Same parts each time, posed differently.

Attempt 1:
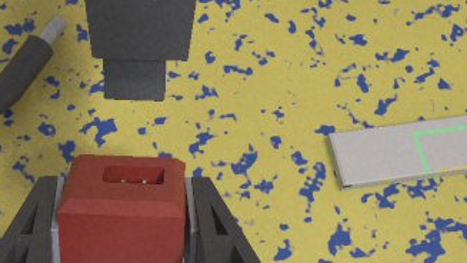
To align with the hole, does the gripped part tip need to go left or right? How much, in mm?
0 mm
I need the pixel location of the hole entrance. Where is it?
[133, 174]
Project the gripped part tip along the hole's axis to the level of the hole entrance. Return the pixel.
[133, 174]
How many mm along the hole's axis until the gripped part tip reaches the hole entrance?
17 mm

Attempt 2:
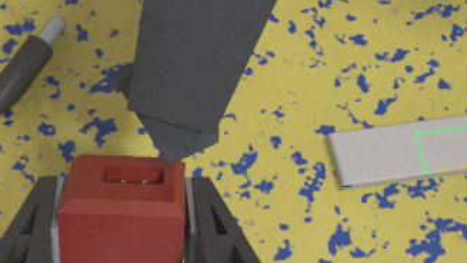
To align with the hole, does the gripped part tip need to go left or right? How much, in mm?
12 mm left
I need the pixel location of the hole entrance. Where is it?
[133, 174]
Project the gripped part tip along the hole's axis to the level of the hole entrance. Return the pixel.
[192, 173]
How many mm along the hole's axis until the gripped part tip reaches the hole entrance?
6 mm

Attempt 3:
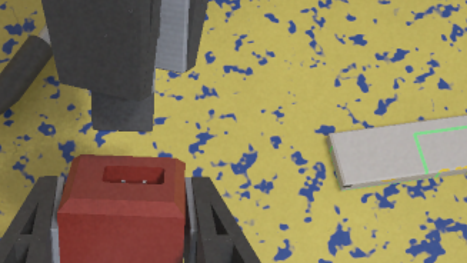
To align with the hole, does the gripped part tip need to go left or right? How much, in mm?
2 mm right
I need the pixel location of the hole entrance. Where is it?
[133, 174]
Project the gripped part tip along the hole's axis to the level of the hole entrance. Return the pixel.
[122, 179]
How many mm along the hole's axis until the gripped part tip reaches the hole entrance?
12 mm

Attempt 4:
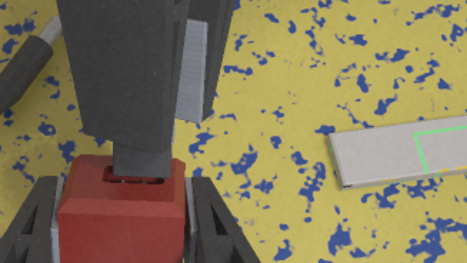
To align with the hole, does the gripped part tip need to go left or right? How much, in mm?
2 mm left
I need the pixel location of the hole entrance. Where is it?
[133, 174]
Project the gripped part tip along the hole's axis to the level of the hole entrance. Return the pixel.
[142, 171]
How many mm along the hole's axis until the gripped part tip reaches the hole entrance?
0 mm

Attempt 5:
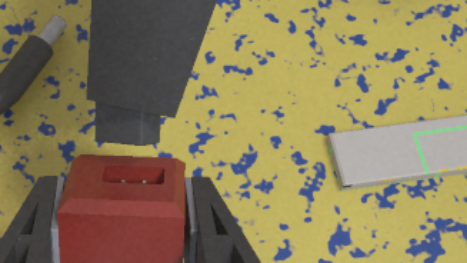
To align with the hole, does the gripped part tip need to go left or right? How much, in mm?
1 mm right
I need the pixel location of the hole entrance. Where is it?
[133, 174]
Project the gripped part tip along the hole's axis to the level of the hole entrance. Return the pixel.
[126, 175]
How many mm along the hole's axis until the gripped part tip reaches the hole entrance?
7 mm
